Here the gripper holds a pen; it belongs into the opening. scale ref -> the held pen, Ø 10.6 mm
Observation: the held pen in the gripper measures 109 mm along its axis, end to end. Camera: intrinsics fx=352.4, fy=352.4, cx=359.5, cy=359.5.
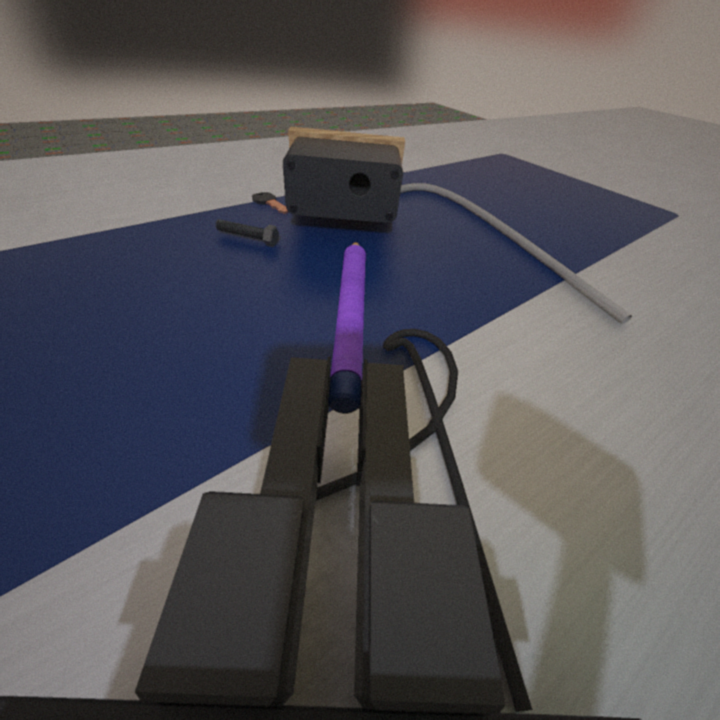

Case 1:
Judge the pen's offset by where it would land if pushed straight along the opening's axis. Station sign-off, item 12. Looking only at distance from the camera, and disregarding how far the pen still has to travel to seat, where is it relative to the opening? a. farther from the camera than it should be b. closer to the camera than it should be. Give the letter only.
a
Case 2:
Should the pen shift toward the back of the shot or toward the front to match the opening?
Toward the front
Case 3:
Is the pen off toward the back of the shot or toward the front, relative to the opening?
Toward the back
